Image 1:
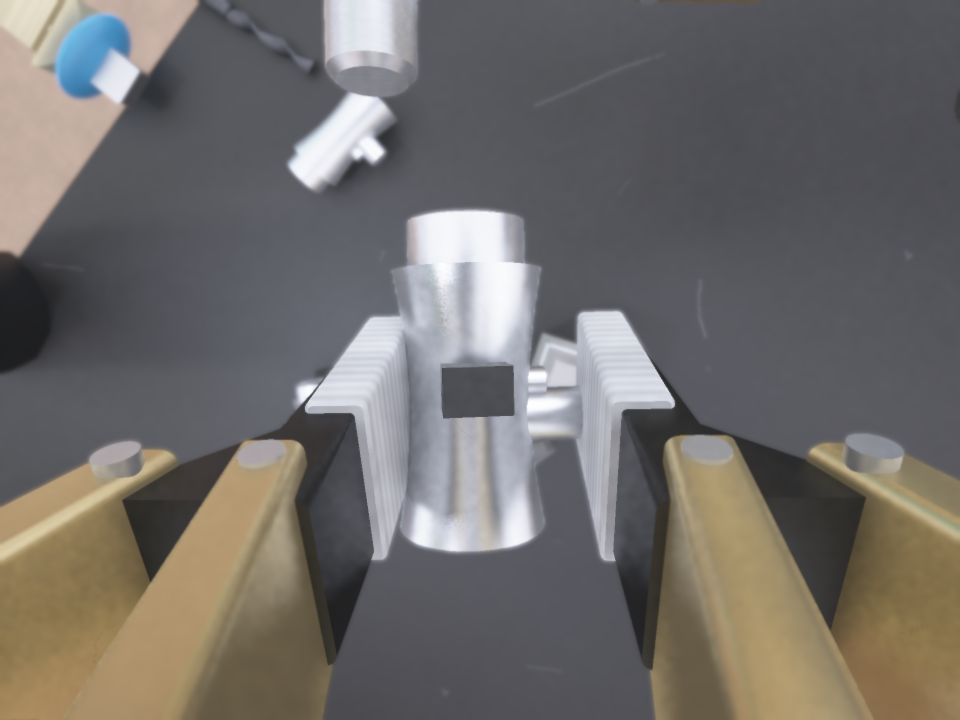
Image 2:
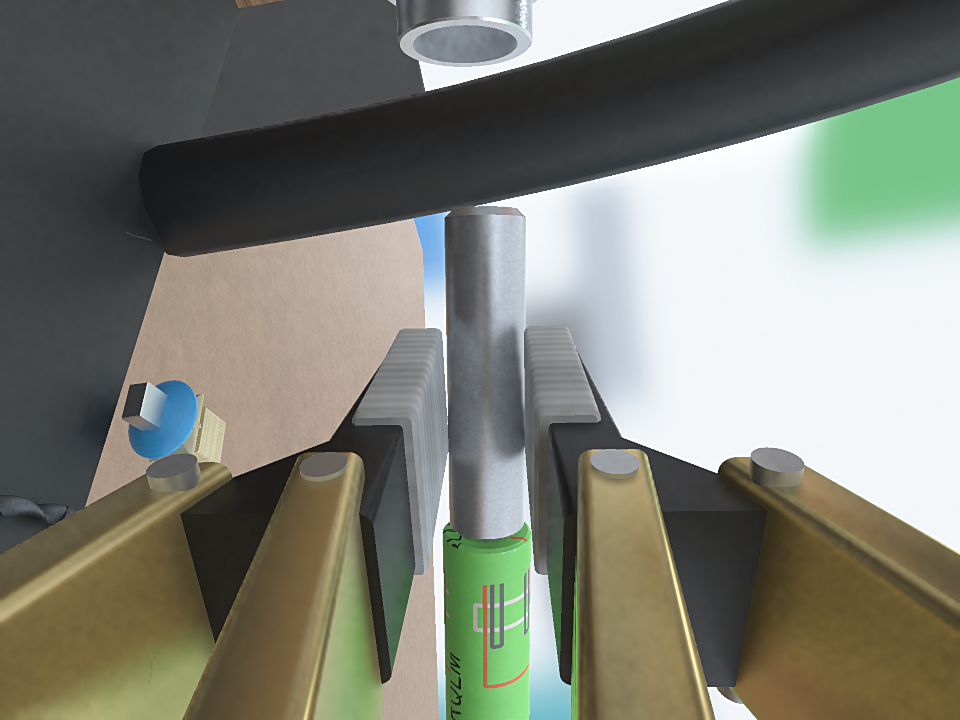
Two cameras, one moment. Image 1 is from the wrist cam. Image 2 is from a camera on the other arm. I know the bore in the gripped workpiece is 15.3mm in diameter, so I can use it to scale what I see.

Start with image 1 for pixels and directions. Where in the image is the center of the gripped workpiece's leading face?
[465, 221]

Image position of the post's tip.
[372, 82]

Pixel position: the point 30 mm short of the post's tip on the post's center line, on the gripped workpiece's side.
[375, 268]

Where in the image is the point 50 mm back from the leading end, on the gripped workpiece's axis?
[472, 513]

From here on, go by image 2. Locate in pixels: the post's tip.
[485, 209]

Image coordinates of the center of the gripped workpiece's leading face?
[465, 45]

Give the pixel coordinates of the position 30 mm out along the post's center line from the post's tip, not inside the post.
[484, 27]

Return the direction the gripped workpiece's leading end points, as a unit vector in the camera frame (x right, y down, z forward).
[0.02, 0.98, 0.19]

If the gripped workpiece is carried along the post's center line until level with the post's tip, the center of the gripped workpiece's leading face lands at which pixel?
[466, 200]

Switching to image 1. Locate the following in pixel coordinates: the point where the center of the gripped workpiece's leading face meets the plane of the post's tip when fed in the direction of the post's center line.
[464, 87]

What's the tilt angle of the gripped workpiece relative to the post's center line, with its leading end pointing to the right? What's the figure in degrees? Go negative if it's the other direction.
-1

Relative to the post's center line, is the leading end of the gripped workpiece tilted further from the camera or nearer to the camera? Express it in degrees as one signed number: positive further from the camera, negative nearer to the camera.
-1

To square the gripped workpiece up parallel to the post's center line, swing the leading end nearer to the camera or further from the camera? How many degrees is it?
further, 1 degree

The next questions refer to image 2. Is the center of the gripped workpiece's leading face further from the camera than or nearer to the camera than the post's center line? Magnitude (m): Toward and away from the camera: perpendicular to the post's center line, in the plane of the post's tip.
nearer, 0.015 m

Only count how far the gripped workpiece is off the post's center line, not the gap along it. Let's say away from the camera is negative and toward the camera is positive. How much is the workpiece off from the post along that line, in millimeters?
+15 mm

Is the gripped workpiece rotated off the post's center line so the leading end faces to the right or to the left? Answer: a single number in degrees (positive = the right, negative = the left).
1

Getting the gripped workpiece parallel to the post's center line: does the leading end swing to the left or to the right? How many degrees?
left, 1 degree
